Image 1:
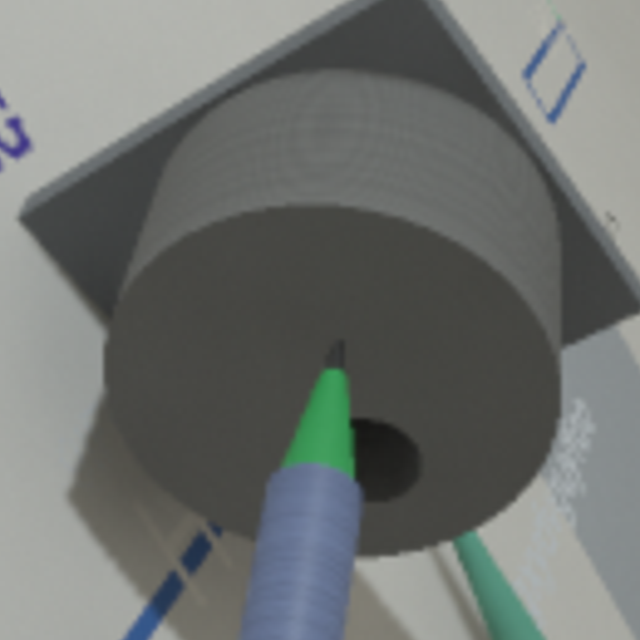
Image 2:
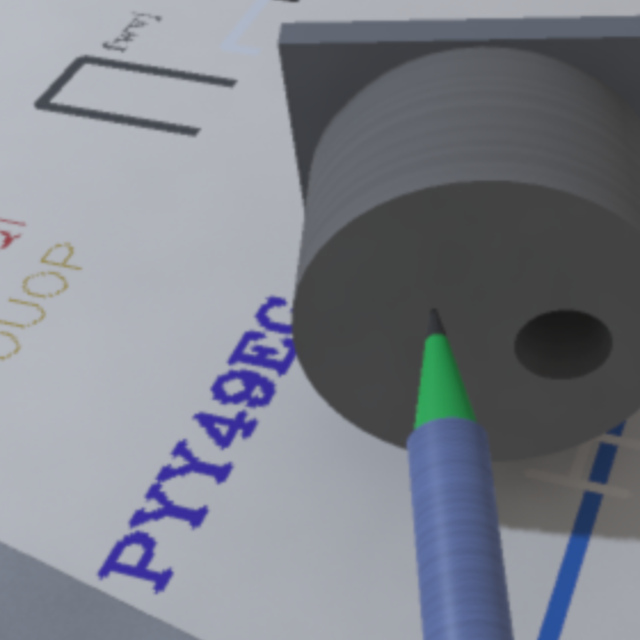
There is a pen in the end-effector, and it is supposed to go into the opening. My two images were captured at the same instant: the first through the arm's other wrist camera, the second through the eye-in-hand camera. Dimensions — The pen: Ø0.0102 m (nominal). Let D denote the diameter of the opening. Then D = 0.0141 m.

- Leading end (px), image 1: (338, 342)
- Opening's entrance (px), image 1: (365, 461)
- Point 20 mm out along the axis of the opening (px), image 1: (348, 580)
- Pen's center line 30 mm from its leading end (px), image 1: (305, 551)
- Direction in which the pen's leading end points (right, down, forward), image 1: [0.17, -0.74, 0.65]
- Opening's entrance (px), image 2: (563, 345)
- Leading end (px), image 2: (433, 311)
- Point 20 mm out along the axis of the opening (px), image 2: (571, 452)
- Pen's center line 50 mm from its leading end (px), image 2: (468, 637)
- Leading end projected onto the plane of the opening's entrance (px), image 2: (433, 302)
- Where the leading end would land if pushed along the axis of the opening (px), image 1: (340, 333)
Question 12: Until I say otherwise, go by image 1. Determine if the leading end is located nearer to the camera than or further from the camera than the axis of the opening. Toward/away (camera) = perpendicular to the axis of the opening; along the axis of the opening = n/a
Nearer
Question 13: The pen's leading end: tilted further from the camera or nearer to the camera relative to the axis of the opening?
Nearer
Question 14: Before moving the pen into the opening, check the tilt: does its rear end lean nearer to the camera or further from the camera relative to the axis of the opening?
Further
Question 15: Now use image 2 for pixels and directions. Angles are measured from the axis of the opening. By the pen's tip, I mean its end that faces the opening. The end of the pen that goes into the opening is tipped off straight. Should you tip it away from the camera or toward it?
away
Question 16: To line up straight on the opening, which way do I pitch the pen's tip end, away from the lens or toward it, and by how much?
Away from the lens, 4.2°
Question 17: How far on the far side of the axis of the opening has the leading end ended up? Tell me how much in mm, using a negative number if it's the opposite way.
-9.0
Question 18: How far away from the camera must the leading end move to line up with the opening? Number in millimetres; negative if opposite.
9.0
